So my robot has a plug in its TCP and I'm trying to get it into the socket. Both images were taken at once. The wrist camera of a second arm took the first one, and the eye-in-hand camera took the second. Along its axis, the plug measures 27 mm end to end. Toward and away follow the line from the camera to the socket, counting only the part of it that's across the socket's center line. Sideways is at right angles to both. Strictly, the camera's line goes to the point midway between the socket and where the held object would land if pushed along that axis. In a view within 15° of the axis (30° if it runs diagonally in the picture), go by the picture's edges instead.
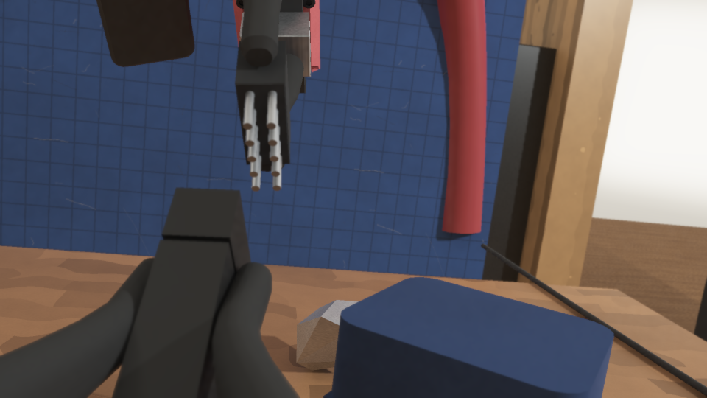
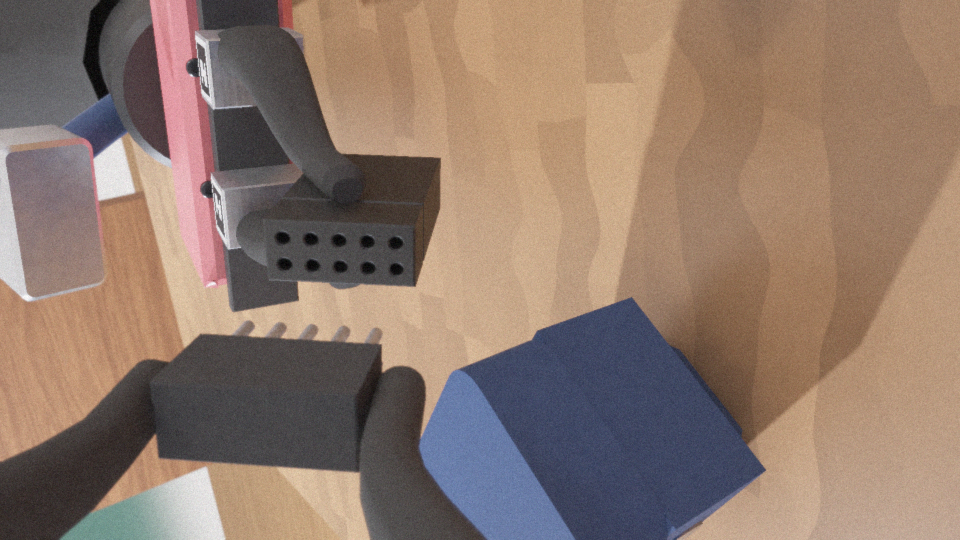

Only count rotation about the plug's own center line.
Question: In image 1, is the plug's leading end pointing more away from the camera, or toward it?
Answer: Toward
